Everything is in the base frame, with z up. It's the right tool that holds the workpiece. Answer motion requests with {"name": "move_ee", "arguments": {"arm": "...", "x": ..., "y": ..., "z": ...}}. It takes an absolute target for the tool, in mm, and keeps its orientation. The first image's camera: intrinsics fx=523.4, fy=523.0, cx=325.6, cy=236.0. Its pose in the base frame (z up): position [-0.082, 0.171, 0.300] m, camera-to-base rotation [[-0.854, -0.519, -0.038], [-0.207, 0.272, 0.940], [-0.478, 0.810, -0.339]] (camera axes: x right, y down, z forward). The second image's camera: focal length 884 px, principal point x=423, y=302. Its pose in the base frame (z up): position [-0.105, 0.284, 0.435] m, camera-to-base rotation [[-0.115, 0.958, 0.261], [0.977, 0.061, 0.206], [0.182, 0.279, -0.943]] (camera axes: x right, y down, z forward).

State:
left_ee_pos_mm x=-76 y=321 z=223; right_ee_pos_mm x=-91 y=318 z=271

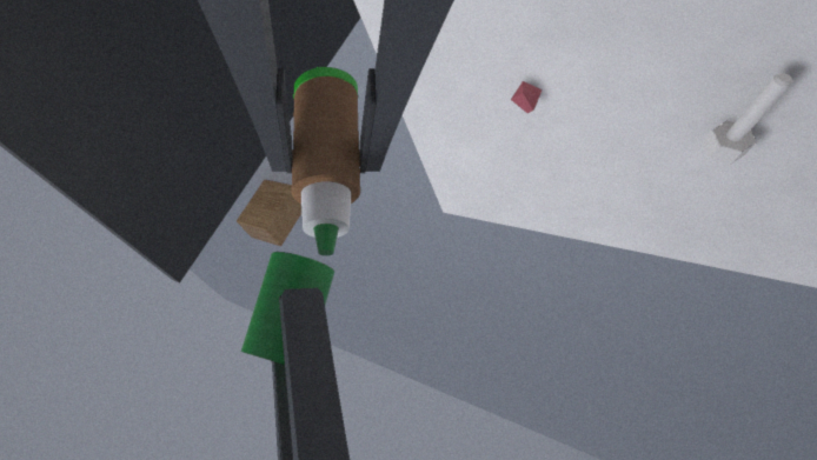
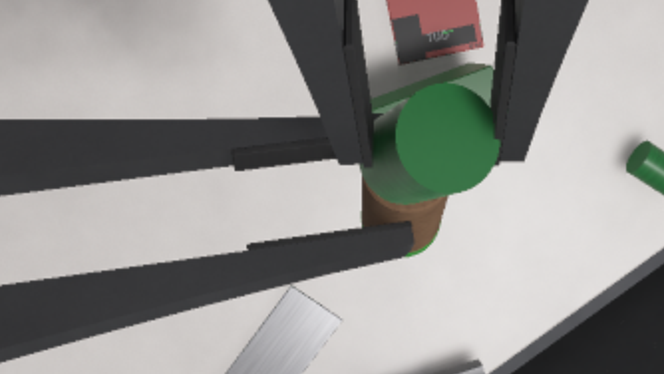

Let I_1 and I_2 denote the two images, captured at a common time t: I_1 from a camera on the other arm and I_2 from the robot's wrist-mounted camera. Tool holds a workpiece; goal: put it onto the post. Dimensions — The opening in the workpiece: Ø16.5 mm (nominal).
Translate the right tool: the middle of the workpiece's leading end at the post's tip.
{"name": "move_ee", "arguments": {"arm": "right", "x": -95, "y": 321, "z": 264}}

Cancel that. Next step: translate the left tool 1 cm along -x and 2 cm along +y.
{"name": "move_ee", "arguments": {"arm": "left", "x": -86, "y": 341, "z": 223}}
